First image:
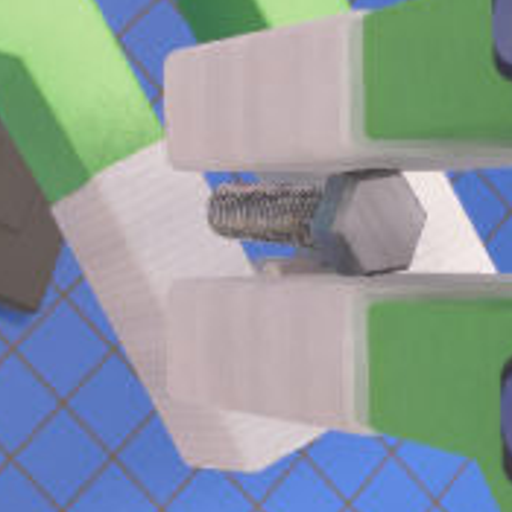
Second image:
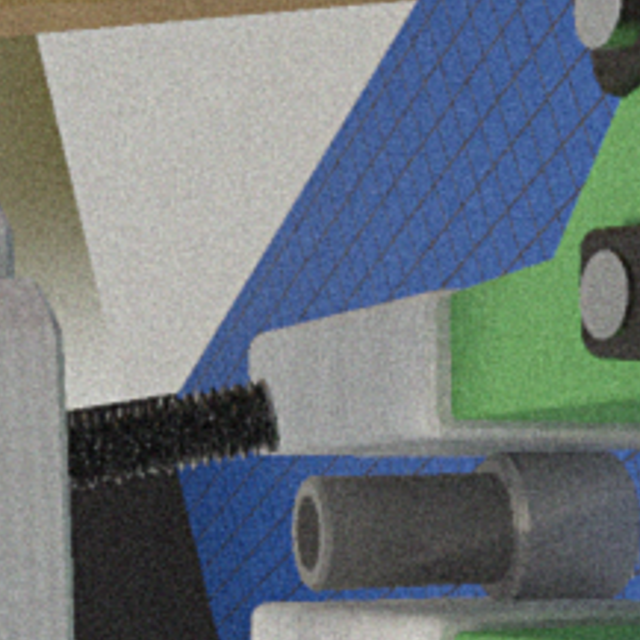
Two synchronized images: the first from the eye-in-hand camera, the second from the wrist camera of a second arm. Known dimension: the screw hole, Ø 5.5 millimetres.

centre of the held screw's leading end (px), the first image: (229, 210)
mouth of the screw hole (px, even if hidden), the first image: (351, 321)
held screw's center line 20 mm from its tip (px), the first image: (366, 221)
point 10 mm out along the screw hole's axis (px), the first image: (395, 325)
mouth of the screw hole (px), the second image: (308, 533)
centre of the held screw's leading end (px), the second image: (271, 414)
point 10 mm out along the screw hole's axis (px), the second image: (171, 537)
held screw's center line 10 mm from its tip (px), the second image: (114, 445)
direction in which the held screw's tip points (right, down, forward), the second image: [0.96, -0.19, 0.20]
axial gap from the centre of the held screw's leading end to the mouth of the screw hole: 7.1 mm
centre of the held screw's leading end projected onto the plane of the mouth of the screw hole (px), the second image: (376, 413)
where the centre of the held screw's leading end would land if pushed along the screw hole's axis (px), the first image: (204, 211)
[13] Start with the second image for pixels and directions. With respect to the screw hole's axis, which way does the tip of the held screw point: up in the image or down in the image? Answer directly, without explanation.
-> up
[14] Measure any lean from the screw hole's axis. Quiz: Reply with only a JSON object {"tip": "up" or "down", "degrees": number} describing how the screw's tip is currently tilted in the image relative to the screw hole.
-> {"tip": "up", "degrees": 10}
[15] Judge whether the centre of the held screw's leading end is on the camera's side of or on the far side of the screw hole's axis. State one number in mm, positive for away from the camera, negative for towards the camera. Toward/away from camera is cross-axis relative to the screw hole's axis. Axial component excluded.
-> -14.9
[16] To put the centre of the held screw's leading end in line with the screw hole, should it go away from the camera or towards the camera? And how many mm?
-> away, 14.9 mm
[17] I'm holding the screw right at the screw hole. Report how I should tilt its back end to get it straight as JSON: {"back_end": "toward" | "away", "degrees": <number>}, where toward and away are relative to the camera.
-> {"back_end": "toward", "degrees": 9}
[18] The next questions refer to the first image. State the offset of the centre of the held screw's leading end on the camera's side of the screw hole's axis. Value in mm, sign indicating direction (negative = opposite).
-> 14.3
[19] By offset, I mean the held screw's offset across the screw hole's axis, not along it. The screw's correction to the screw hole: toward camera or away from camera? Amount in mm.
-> Away from camera, 14.3 mm.
